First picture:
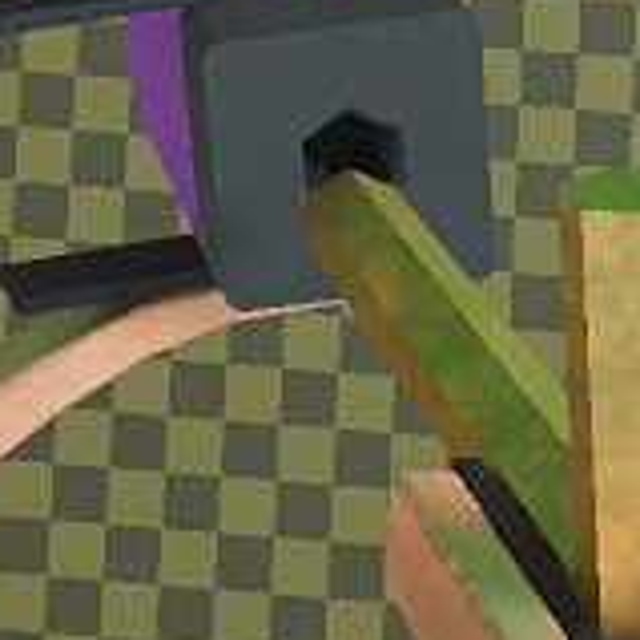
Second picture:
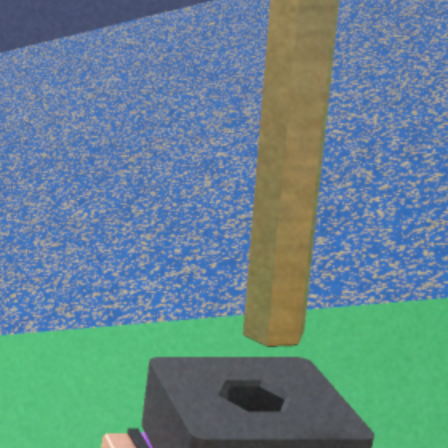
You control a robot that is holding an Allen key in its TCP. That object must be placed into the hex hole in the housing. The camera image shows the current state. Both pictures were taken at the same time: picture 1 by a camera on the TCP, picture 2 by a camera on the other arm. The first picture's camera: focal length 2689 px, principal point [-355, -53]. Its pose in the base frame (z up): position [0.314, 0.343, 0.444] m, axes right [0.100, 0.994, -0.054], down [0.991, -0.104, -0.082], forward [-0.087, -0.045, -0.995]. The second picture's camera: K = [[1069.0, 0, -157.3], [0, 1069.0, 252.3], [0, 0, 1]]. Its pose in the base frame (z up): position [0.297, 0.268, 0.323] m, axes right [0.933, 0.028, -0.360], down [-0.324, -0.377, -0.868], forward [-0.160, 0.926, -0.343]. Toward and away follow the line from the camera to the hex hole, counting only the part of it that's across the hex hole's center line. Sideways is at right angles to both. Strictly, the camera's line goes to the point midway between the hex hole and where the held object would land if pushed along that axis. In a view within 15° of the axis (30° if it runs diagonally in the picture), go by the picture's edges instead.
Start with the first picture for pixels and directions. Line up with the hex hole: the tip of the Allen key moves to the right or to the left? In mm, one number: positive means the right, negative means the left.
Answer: 2
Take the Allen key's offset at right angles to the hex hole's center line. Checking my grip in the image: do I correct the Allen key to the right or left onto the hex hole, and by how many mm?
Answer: Right, 2 mm
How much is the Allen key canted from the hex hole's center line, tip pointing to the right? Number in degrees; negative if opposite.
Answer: 0
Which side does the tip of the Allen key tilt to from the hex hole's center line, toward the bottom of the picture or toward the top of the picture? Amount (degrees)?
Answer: 4 degrees down
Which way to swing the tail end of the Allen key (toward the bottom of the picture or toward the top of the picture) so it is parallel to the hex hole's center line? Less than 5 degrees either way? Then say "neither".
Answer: neither
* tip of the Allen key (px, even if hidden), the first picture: [349, 215]
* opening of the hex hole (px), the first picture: [350, 163]
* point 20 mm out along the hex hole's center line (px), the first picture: [423, 273]
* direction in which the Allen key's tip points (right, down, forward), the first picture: [0.02, -0.22, 0.98]
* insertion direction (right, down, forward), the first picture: [0.01, -0.28, 0.96]
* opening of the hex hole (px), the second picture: [254, 395]
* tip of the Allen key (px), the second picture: [273, 336]
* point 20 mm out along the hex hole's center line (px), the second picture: [280, 242]
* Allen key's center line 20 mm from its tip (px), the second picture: [288, 172]
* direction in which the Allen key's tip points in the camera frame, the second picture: [0.07, 0.93, 0.37]
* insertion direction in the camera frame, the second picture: [0.00, 0.93, 0.38]
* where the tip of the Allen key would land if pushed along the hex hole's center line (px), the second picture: [261, 404]
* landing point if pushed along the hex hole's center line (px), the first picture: [320, 167]
